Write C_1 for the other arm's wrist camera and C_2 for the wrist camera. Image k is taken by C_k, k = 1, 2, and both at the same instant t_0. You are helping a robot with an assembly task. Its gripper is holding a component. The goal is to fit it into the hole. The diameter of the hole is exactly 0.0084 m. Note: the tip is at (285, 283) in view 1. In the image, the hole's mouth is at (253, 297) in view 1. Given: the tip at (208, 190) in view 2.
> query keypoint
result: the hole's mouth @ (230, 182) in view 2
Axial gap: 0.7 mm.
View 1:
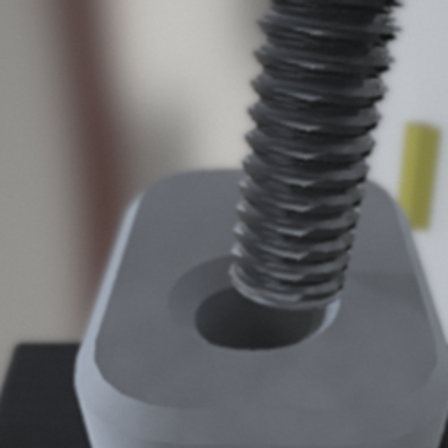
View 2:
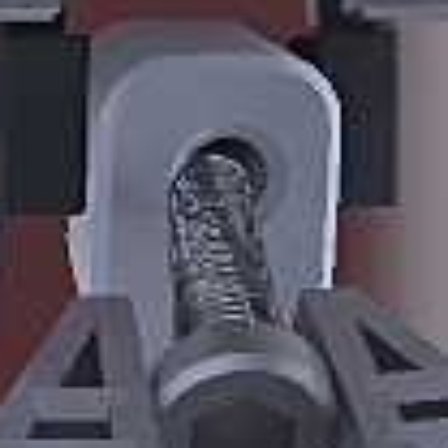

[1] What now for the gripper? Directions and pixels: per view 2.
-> Swing the component's back end 7° to the right and 5° toward the top of the picture, pivoting on its tip. Move the component 2.2 mm to the right and 0.5 mm toward the top of the picture. Then push it straight in.

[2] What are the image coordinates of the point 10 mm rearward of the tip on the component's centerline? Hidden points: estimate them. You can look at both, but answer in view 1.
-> (311, 129)

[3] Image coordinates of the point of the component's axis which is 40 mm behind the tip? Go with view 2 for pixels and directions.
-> (233, 379)

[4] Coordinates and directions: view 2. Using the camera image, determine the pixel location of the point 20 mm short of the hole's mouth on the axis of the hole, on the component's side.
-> (275, 237)

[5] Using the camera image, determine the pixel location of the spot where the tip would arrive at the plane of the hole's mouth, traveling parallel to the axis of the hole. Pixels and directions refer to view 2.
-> (207, 188)

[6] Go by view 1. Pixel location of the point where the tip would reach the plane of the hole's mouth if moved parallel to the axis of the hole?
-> (285, 292)

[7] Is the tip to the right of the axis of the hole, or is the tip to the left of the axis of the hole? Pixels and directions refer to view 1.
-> right
